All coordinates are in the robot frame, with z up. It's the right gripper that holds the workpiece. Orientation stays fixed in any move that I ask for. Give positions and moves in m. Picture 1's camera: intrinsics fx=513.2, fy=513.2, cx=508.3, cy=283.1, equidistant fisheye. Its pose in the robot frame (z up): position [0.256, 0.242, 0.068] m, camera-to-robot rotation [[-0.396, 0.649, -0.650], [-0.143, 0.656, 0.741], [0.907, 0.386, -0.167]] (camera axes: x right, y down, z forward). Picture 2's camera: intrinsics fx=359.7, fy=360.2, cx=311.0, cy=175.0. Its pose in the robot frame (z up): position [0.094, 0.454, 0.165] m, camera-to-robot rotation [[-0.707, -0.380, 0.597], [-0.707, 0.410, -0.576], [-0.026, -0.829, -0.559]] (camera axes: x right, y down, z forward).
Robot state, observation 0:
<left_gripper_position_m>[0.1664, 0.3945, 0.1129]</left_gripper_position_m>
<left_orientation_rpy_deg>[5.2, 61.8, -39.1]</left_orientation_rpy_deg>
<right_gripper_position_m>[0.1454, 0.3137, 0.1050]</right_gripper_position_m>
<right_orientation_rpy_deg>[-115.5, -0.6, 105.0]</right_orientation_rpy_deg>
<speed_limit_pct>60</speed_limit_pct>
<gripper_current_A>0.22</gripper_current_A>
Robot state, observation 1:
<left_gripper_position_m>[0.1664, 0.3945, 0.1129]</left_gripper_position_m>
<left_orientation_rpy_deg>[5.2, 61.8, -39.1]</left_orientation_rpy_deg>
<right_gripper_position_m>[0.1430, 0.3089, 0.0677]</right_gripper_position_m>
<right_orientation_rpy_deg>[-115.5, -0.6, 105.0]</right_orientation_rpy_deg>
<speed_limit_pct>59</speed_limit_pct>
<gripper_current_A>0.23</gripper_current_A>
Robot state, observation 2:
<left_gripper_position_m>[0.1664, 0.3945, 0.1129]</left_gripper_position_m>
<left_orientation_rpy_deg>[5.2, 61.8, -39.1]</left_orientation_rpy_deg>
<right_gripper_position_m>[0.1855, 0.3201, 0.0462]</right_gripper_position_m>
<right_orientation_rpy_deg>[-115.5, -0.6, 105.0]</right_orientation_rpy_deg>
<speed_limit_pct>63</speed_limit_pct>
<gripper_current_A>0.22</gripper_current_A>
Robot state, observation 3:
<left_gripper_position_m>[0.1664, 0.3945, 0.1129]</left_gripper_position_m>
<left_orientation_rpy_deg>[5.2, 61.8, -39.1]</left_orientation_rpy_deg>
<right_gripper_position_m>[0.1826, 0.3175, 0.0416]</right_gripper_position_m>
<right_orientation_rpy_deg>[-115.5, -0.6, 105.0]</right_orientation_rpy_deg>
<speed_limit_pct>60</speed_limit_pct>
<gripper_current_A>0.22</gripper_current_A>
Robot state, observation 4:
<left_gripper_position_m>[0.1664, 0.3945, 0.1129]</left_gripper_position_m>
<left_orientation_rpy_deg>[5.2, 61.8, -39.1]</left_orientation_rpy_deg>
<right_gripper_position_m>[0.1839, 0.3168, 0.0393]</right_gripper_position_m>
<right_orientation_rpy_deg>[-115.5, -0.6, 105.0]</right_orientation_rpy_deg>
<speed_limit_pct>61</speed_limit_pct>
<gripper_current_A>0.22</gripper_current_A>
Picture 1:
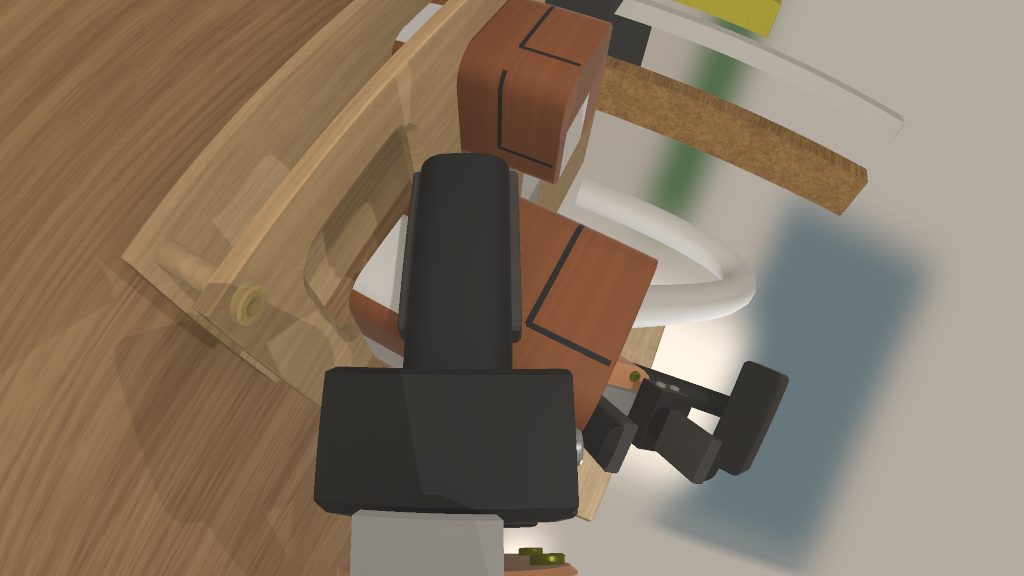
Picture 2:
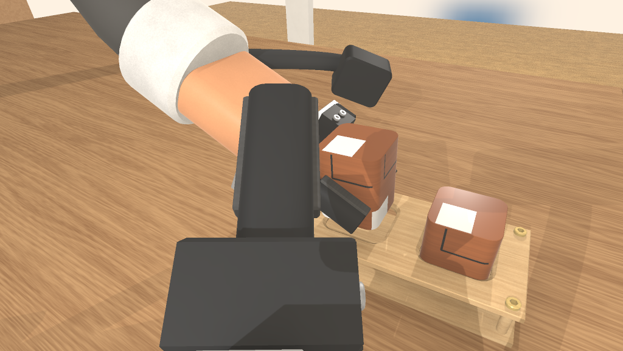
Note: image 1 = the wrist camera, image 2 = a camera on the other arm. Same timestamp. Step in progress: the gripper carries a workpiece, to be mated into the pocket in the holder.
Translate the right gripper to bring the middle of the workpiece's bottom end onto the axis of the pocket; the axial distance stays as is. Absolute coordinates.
[0.1828, 0.3140, 0.0393]
